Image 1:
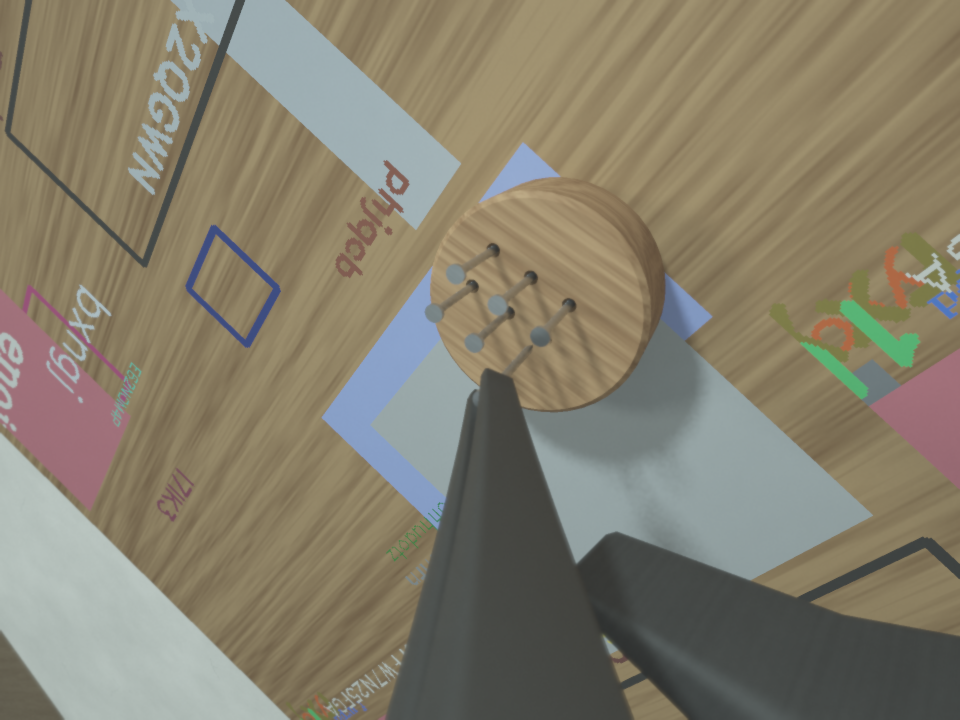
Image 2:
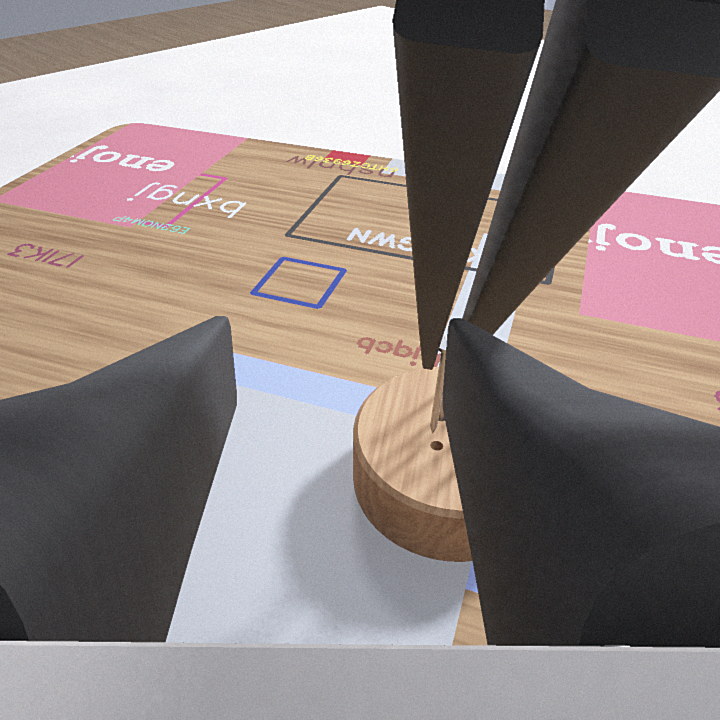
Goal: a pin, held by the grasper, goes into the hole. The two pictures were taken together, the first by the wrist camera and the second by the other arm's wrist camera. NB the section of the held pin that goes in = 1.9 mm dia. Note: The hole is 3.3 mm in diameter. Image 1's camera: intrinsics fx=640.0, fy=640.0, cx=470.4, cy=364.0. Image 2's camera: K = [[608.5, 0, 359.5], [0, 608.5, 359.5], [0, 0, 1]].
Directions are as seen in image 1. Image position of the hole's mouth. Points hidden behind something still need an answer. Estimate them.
[544, 339]
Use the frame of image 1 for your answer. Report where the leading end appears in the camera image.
[532, 345]
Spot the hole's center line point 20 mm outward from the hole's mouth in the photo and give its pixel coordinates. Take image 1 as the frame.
[513, 375]
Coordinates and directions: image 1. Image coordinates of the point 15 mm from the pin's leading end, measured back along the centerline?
[509, 370]
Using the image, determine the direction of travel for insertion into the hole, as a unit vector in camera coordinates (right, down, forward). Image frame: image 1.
[0.42, -0.39, 0.82]
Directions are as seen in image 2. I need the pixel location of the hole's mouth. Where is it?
[436, 445]
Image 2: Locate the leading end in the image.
[432, 433]
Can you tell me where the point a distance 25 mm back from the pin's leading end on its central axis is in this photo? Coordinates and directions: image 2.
[444, 358]
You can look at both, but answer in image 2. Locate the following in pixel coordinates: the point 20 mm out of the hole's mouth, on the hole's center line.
[444, 388]
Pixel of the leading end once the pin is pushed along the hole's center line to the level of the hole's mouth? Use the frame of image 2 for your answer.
[431, 440]
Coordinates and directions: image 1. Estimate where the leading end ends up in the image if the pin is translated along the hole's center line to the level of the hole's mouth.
[536, 340]
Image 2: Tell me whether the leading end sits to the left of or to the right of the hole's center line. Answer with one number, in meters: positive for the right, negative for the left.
-0.0014
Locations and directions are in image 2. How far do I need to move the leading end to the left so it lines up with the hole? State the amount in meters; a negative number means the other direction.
-0.0014
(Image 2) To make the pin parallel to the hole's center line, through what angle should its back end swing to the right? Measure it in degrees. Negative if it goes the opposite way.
-1
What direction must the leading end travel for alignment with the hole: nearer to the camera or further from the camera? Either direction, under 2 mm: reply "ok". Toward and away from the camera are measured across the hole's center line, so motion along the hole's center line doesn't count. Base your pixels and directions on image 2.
ok
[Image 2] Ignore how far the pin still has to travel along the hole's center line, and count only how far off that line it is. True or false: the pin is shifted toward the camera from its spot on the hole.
False
